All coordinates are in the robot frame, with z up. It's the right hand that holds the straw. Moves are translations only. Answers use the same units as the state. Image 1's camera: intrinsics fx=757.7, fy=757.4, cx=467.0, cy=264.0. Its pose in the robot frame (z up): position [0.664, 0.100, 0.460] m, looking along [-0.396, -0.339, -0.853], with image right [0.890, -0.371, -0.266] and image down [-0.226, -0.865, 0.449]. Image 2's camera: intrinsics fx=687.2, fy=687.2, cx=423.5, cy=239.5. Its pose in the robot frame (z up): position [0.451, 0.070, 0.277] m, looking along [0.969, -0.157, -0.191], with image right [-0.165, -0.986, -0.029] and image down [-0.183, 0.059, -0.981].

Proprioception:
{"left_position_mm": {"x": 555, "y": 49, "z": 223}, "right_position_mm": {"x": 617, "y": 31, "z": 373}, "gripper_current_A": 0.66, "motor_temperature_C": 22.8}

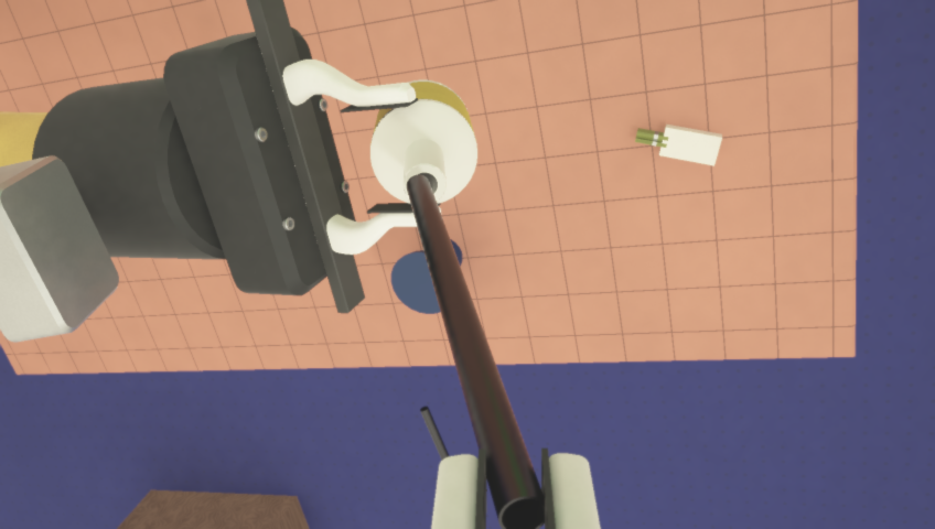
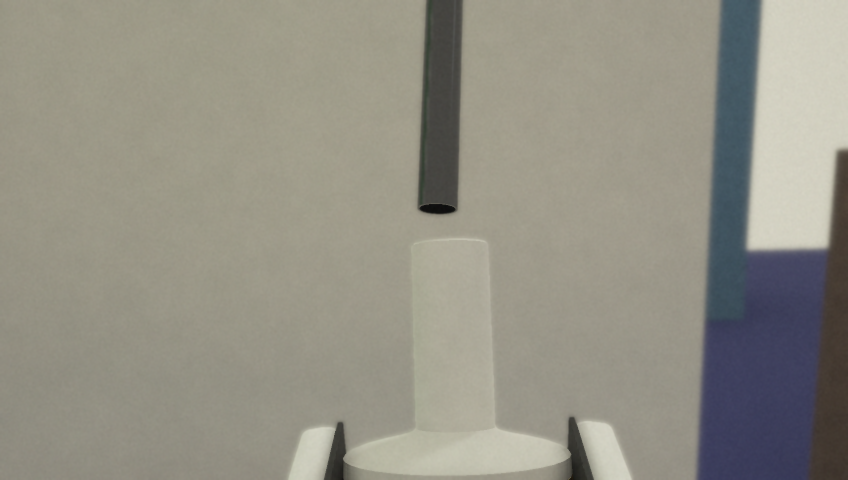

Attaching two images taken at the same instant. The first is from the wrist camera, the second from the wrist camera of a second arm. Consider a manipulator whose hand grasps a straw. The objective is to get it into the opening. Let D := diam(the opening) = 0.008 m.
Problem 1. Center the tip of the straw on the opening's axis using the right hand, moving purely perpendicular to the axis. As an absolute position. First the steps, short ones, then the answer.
Now at {"x": 617, "y": 31, "z": 373}
Move by {"x": 1, "y": -2, "z": -1}
x: 617 + 1 = 618
y: 31 - 2 = 29
z: 373 - 1 = 372
Final answer: {"x": 618, "y": 29, "z": 372}
